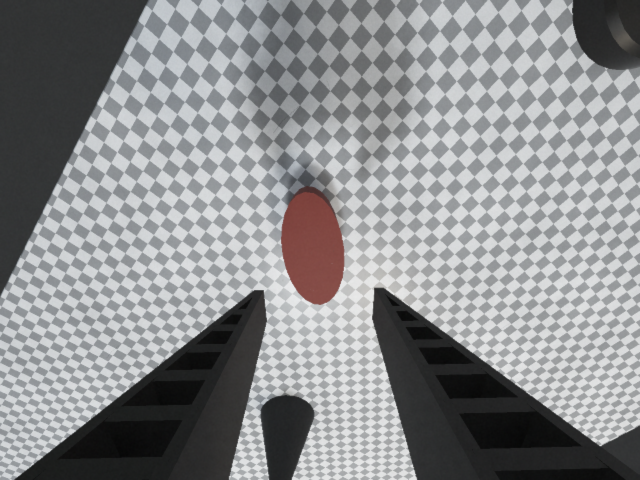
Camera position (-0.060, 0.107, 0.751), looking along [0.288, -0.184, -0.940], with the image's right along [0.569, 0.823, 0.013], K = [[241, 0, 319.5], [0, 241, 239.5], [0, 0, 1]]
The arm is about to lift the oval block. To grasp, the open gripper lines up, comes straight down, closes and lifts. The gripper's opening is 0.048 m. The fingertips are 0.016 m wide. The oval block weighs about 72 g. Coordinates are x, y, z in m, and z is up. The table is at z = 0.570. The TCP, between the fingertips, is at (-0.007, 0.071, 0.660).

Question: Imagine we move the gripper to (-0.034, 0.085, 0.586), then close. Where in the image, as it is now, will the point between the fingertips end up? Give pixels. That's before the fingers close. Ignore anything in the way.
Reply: (311, 205)

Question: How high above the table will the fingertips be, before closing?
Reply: 0.016 m

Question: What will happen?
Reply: It's held firmly, and lifts cleanly.
